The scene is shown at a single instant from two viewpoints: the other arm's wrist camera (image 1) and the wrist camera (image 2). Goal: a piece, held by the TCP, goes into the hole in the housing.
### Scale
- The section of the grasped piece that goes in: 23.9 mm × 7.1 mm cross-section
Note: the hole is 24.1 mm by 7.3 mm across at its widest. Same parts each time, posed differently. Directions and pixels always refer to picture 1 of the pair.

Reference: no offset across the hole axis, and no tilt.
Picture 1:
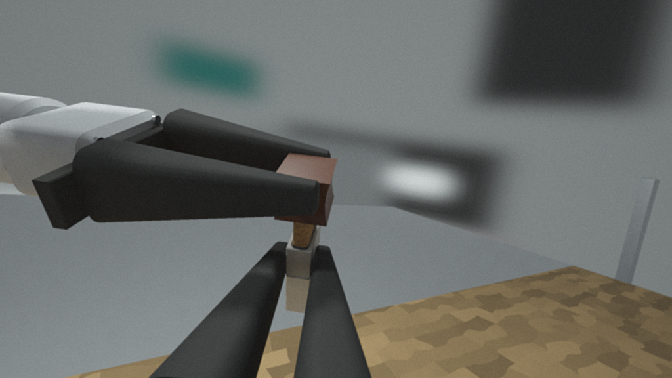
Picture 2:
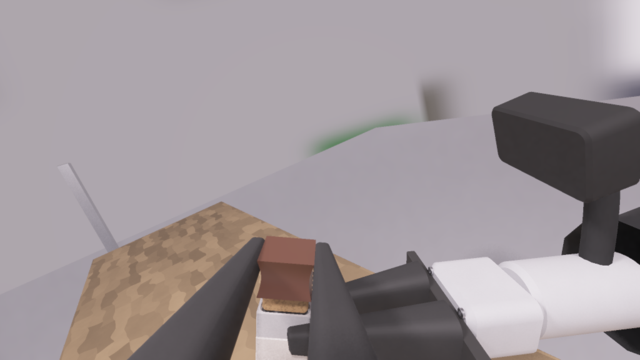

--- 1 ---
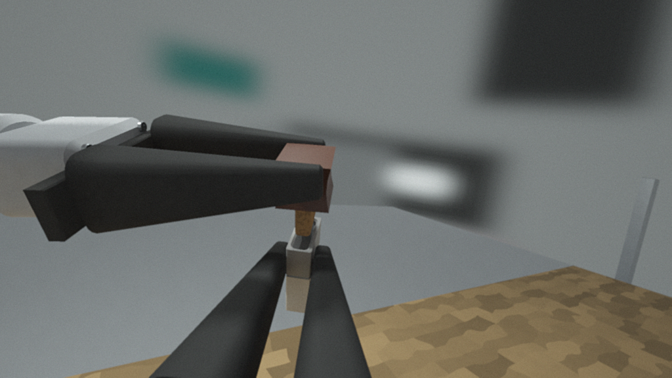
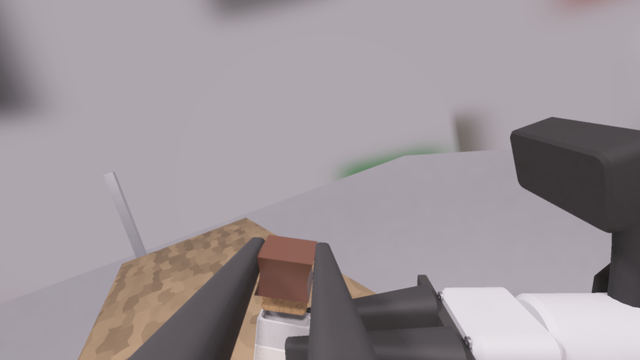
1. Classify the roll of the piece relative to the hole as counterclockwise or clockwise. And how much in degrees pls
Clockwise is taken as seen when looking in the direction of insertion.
counterclockwise, 3 deg
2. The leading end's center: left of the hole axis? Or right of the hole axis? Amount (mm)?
right, 0.3 mm
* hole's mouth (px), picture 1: [305, 232]
